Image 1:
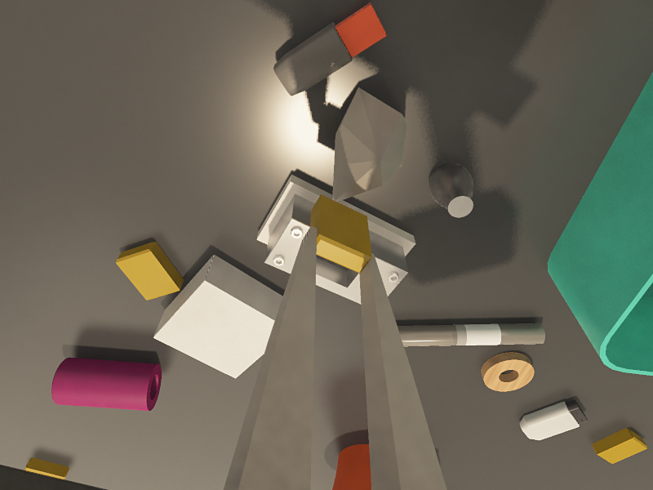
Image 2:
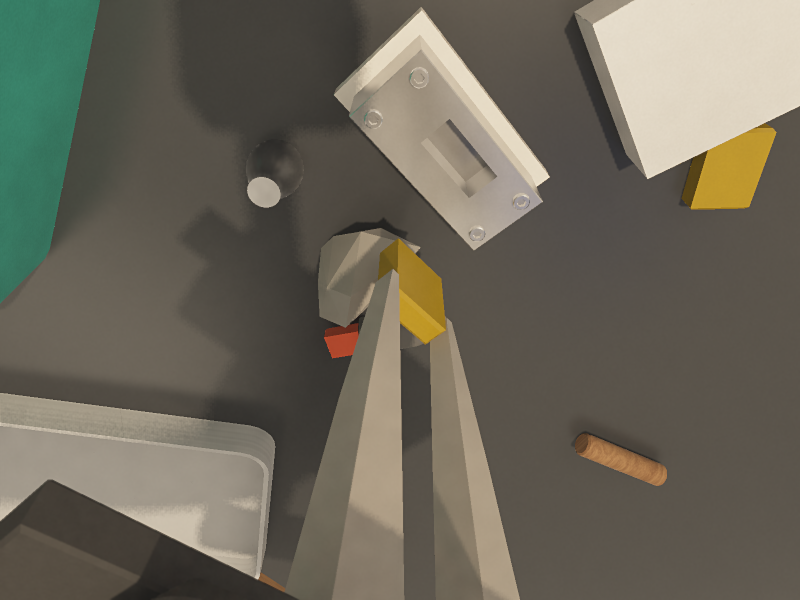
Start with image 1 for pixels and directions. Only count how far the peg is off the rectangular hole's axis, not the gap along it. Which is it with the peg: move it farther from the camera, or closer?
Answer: Move it farther from the camera, 38.3 mm.
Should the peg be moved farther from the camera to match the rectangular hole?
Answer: Yes
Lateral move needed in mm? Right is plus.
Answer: -4.0 mm
